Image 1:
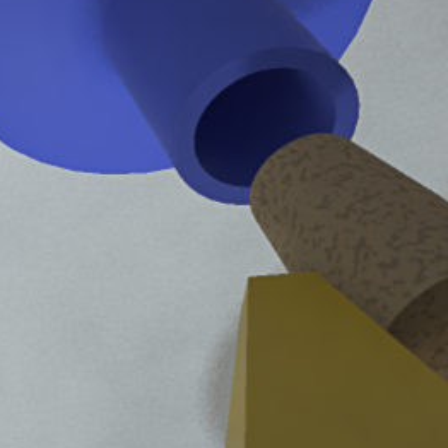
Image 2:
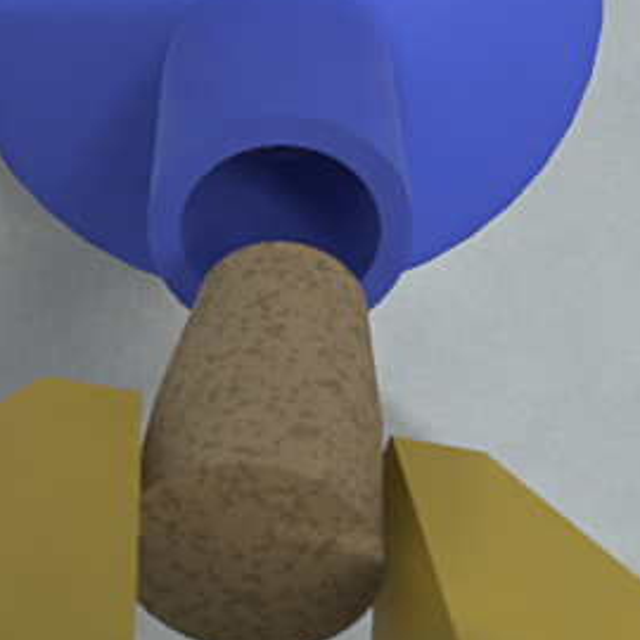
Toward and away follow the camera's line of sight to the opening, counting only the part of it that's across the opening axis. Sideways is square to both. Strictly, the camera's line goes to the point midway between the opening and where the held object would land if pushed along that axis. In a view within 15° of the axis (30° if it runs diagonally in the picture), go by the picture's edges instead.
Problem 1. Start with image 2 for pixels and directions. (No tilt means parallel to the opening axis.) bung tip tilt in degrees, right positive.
5

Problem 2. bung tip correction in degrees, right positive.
-5

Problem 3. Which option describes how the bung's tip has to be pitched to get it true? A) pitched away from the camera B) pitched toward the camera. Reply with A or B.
A

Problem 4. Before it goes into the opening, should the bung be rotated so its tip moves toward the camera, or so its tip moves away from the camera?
It should be rotated so its tip moves away from the camera.
